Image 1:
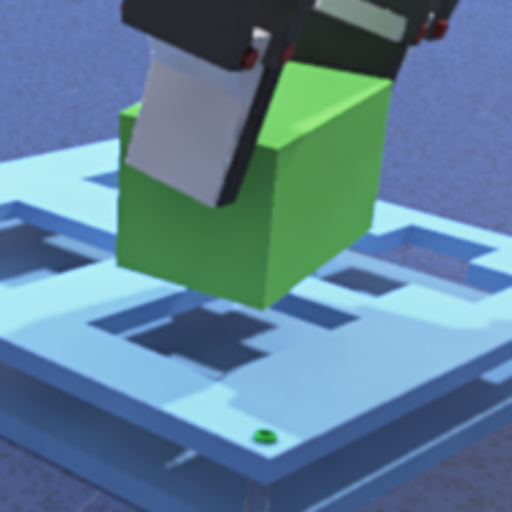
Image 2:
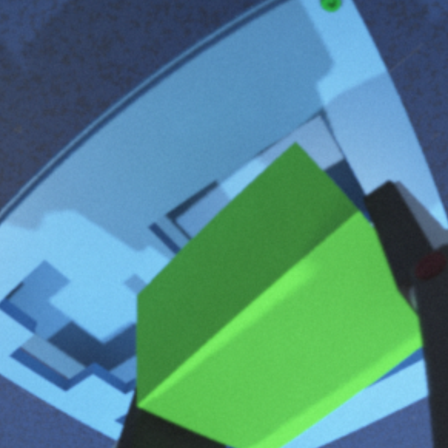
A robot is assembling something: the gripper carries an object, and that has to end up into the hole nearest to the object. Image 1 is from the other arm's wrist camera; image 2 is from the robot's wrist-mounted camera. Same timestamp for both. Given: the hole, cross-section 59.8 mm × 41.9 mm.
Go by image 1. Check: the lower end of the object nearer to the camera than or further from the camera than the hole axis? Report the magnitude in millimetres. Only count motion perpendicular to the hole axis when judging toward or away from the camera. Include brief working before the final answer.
Image 1: leading end at (247, 247), hole at (225, 320)
Image 2: leading end at (261, 264), hole at (268, 220)
Let g be the gap along the axis, d the offset away from image 1's camera, and s the offset to the right in image 1
s ≈ 3.4 mm
In image 1 it looks 18.6 mm out along the axis: 0.93 g + 0.36 d = 18.6
In image 2 it looks -5.0 mm across the axis (right is positive): -0.59 d - 0.81 s = -5.0
Solving: g = 18.5 mm, d = 3.8 mm
So: further, 3.8 mm
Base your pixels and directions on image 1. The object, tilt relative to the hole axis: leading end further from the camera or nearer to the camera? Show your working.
Leading end at (247, 247)
20 mm back along its center line: (253, 171)
If it were straight, that would be at (256, 169)
The difference has a component of 2.1 px nearer to the camera
At about 1.07 px/mm, that's 2.1 / 1.07 = 2.0 mm
Its rear end leans asin(2.0 / 20) = 6° that way, so its leading end points further from the camera
So: further
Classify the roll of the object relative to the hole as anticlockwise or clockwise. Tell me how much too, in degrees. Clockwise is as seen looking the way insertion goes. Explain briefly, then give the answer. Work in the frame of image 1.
Across its leading end, its midline runs from (178, 228) to (321, 267)
Matched to the hole, that would run from (185, 224) to (314, 272)
So it's rolled about 9° anticlockwise
So: anticlockwise, 9 deg
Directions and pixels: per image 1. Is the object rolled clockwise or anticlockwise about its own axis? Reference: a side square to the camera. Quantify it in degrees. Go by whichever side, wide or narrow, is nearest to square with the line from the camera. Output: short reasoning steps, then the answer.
Across its leading end, its midline runs from (178, 228) to (321, 267)
Square to the camera, that would run from (166, 242) to (330, 252)
So it's rolled about 27° clockwise
So: clockwise, 27 deg
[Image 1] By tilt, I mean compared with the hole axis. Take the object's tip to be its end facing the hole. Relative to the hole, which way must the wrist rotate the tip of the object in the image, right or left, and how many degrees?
Left, 2 degrees
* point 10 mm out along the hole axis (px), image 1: (229, 283)
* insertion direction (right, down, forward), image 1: [-0.04, 0.91, 0.41]
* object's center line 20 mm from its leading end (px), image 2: (279, 309)
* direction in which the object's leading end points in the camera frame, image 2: [-0.25, -0.63, 0.73]
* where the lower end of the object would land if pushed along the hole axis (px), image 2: (253, 227)
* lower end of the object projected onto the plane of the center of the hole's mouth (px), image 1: (239, 316)
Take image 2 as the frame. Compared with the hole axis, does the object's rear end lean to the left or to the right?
right
